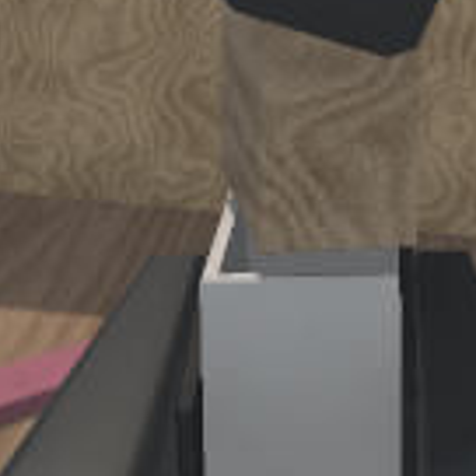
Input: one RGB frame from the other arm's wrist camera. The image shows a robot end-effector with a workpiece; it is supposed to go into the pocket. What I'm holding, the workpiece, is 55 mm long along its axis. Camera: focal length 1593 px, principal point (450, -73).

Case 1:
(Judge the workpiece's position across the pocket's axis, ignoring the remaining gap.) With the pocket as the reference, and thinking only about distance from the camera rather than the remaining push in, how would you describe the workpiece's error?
Closer to the camera than the target
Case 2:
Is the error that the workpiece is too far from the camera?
No
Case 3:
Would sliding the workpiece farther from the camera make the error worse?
No
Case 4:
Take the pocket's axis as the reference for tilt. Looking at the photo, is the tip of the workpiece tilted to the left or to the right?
To the left.
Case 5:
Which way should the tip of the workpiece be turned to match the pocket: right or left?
Right
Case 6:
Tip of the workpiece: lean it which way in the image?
Right
